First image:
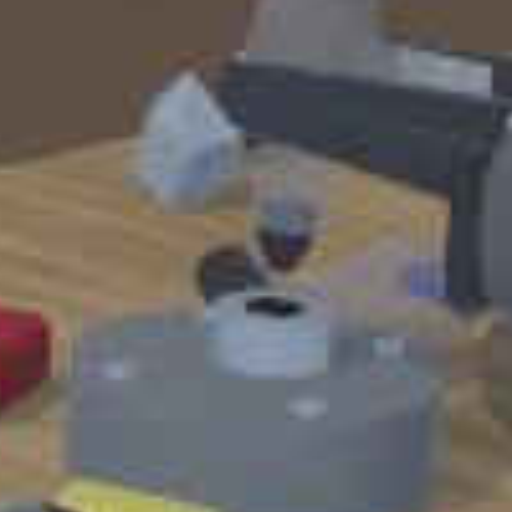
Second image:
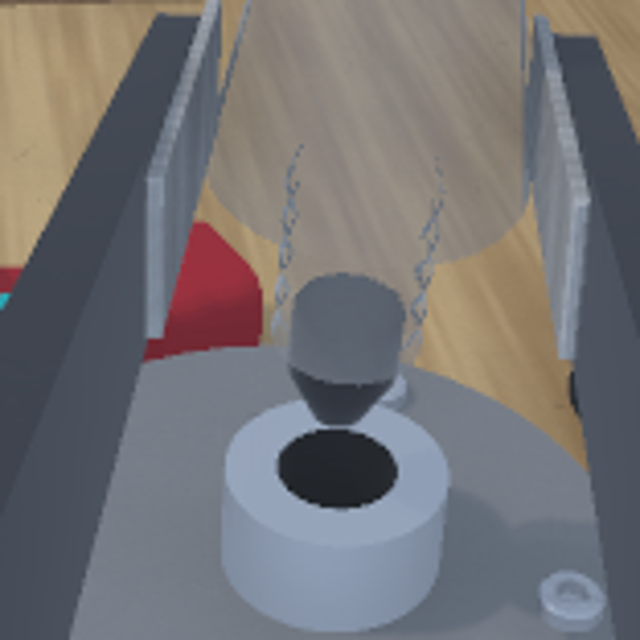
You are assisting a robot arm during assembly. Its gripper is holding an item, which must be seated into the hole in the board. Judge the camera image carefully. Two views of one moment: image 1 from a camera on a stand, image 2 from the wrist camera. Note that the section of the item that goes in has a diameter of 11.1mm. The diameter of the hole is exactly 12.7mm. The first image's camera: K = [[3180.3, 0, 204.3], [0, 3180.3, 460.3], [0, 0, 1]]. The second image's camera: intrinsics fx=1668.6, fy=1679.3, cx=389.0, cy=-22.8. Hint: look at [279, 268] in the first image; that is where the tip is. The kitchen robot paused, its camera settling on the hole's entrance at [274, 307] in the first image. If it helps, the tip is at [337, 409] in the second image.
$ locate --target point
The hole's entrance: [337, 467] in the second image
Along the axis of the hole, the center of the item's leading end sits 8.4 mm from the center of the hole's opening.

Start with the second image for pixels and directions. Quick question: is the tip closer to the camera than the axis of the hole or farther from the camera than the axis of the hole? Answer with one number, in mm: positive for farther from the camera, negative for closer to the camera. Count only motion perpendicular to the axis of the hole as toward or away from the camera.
-1.5
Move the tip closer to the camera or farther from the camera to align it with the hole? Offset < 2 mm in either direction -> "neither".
neither
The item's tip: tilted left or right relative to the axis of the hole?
Left
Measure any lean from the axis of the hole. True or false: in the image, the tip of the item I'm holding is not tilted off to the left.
False
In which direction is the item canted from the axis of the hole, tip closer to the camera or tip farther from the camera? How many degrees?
Farther, 4.9°
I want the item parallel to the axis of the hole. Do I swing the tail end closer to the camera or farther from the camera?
Farther
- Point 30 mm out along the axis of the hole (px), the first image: [284, 160]
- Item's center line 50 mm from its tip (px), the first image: [317, 23]
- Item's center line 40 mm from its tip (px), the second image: [379, 69]
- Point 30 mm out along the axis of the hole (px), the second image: [358, 216]
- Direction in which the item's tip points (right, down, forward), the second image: [-0.11, 0.88, 0.46]
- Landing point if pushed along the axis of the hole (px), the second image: [331, 476]
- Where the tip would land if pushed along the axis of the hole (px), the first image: [276, 309]
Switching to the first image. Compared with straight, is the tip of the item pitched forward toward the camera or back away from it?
The tip is pitched back away from the camera.
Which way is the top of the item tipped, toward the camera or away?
toward
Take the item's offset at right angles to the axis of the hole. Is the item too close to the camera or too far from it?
Too close
